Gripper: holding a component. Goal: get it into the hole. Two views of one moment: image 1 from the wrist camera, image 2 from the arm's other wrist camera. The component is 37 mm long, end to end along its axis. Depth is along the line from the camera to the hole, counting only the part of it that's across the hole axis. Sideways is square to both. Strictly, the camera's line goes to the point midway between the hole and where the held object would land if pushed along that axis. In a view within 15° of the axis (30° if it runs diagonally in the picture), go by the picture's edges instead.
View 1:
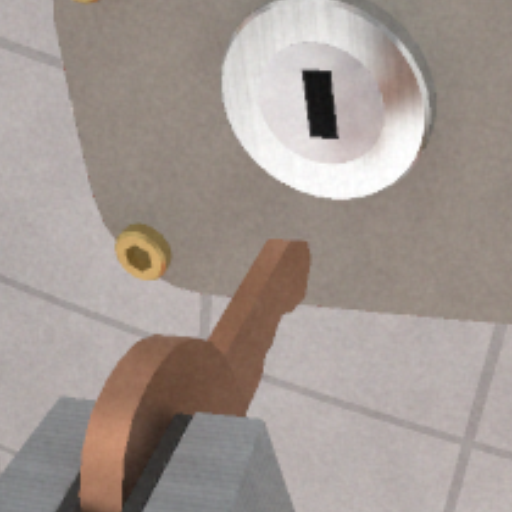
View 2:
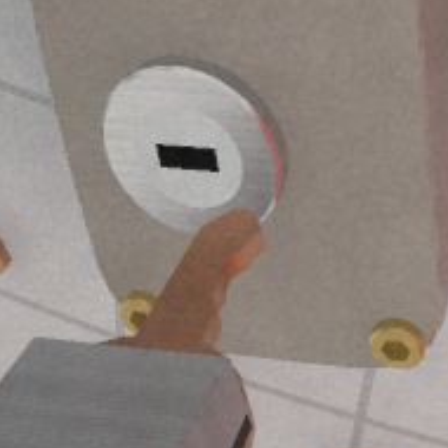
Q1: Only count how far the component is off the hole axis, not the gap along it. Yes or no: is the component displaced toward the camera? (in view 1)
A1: No
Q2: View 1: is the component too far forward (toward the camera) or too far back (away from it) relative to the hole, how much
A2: too far back, 8 mm
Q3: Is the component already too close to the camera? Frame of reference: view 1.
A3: No
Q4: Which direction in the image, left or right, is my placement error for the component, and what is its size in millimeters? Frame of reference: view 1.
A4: Right, 5 mm
